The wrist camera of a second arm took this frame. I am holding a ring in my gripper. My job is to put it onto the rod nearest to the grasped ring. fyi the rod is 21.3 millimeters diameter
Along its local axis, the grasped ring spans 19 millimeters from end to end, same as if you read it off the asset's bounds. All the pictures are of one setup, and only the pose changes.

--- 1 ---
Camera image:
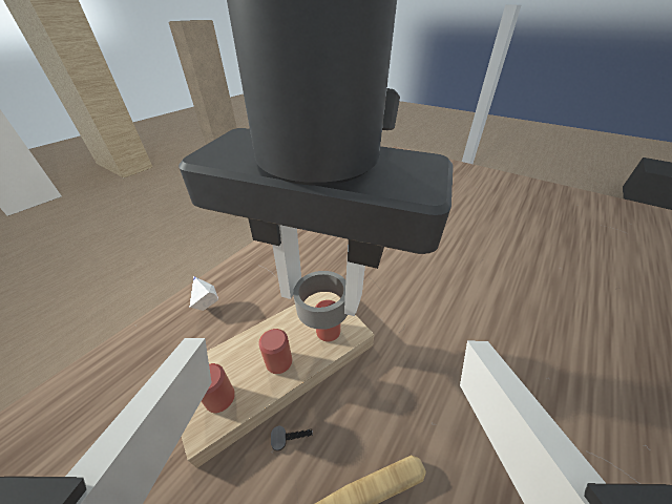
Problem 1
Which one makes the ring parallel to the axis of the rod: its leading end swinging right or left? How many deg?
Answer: Left, 1.8°
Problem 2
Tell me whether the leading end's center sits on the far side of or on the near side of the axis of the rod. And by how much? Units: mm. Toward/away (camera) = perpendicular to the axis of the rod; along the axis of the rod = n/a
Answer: Near side, 6.5 mm
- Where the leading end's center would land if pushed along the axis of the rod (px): (323, 315)

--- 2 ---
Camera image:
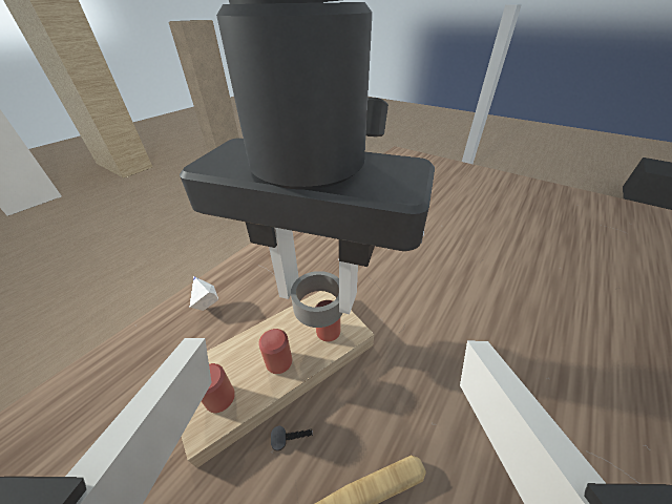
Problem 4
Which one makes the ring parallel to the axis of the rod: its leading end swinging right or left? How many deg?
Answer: 0.0°
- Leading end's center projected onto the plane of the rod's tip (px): (319, 308)

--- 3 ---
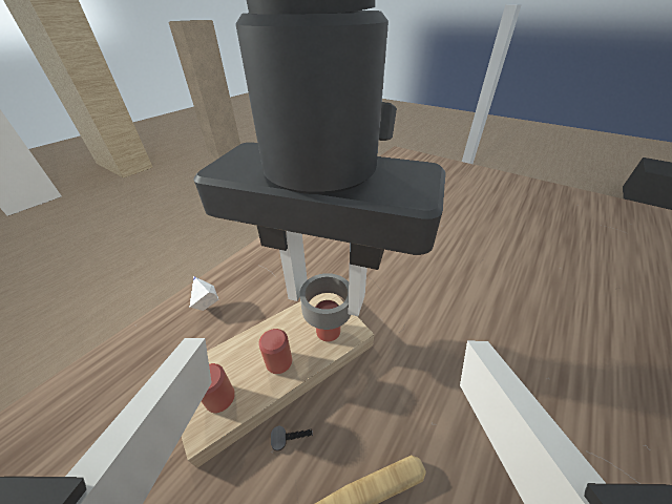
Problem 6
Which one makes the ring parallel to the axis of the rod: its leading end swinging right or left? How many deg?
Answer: 0.0°
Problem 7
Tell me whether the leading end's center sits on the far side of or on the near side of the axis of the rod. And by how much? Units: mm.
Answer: 0.0 mm
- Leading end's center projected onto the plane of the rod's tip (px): (327, 308)
